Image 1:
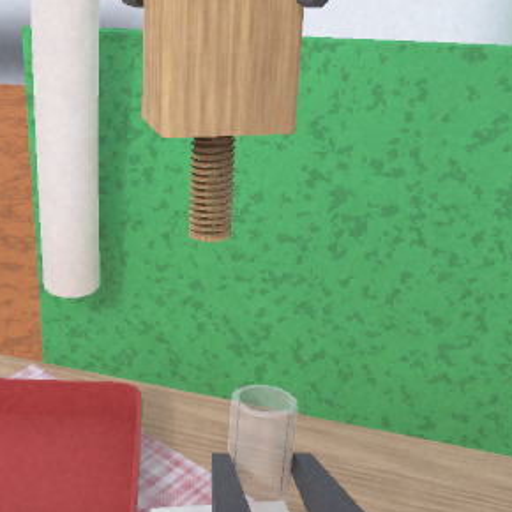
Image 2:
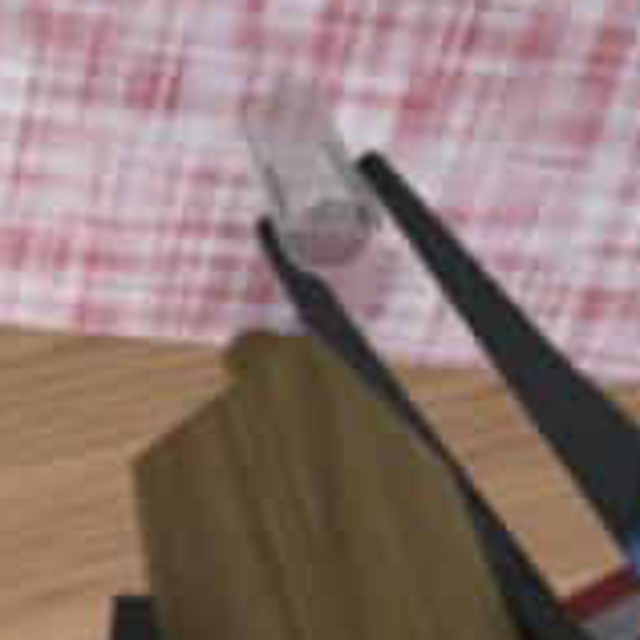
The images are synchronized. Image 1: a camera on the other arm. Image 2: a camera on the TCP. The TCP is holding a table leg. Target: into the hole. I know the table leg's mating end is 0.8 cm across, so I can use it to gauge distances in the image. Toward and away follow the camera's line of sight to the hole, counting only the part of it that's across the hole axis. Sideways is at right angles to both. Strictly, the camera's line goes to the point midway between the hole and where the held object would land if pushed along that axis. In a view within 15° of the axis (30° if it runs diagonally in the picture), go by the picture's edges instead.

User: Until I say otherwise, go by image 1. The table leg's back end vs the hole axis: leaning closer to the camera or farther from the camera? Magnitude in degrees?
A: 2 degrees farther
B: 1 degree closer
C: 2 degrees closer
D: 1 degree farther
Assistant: C
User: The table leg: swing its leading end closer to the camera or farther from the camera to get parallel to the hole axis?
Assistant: Closer
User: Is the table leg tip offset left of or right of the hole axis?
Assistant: Left
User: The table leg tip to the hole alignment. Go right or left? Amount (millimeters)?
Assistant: Right, 12.1 mm
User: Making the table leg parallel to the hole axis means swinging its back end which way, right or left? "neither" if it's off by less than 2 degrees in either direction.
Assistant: neither
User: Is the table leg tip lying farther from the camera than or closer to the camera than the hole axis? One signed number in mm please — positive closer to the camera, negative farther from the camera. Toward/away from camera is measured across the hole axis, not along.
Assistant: -5.2
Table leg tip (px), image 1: (209, 235)
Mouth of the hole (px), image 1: (264, 398)
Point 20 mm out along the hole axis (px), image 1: (273, 298)
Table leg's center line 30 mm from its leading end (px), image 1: (216, 65)
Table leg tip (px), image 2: (258, 357)
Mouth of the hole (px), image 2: (332, 232)
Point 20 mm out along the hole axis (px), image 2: (366, 310)
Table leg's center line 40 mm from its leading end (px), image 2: (328, 611)
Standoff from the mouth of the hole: 29.3 mm
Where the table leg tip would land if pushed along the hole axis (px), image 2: (222, 237)
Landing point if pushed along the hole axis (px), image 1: (201, 380)
